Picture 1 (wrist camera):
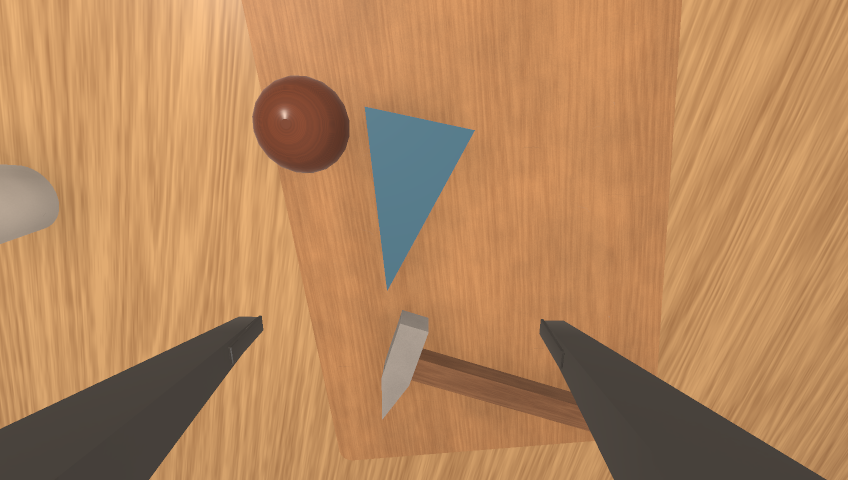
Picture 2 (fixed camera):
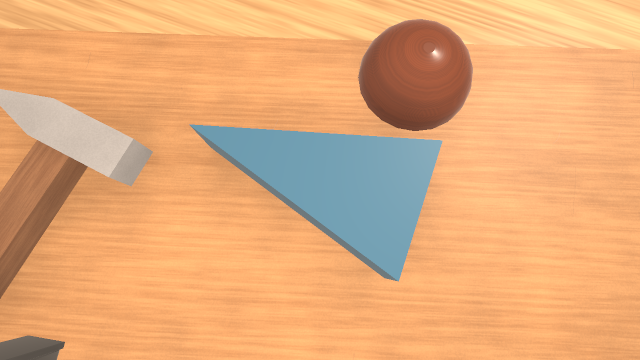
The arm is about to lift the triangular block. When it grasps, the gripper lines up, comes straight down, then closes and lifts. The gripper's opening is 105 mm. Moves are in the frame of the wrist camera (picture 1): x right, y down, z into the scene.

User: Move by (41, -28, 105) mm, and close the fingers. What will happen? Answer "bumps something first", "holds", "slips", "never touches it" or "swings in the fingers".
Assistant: bumps something first

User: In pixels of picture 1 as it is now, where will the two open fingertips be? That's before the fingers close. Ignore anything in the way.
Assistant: (393, 245) and (550, 247)
